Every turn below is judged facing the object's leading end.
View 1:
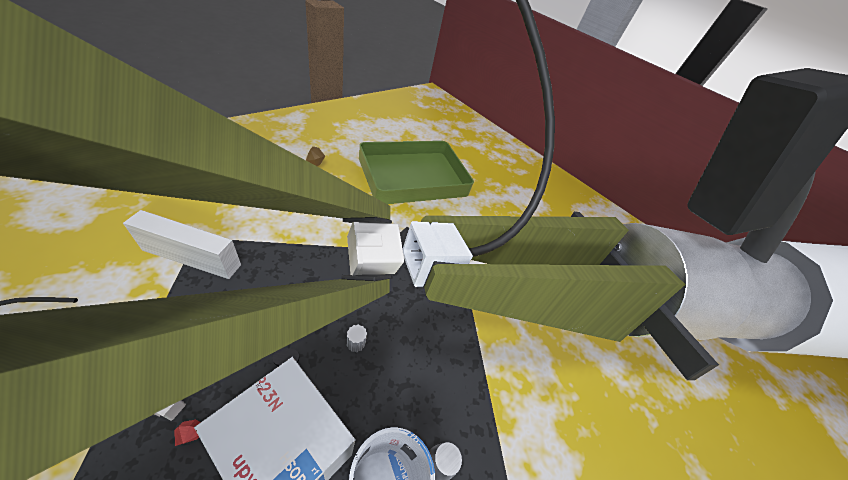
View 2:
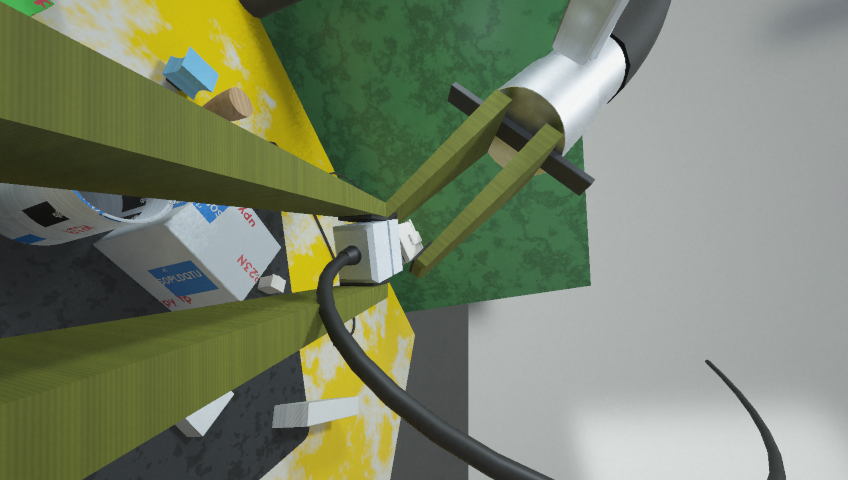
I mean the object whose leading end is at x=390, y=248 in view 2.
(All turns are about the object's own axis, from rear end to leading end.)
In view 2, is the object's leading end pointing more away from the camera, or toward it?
toward

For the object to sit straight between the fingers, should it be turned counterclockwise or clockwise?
counterclockwise
